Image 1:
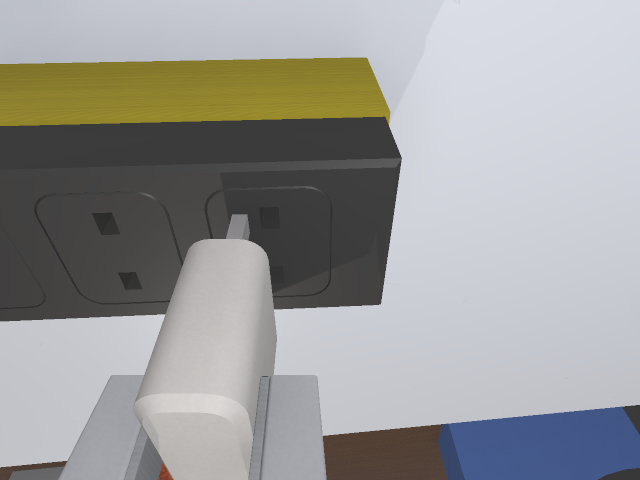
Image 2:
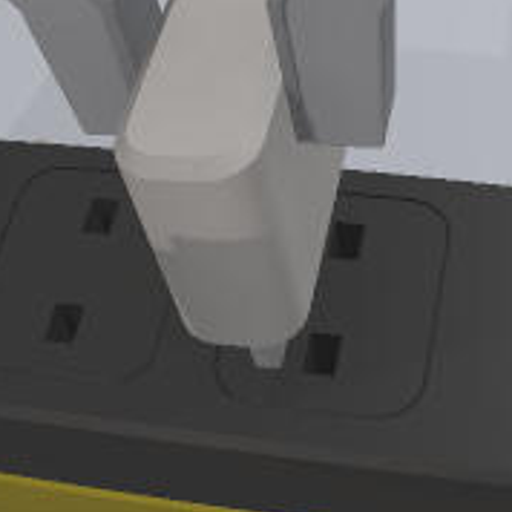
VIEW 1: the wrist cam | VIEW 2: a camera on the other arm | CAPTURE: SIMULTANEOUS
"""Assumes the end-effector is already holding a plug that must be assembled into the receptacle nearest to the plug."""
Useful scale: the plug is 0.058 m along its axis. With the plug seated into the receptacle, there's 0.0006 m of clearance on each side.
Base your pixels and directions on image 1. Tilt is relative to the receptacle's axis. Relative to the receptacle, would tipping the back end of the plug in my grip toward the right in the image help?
Yes
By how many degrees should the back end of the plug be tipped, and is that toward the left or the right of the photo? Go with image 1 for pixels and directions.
3°, toward the right.
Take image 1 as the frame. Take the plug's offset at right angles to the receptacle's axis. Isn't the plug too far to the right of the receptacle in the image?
No
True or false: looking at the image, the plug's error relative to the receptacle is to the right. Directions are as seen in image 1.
False
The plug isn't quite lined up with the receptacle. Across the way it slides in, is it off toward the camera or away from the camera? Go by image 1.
away
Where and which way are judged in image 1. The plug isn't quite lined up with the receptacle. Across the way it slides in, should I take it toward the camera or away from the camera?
toward
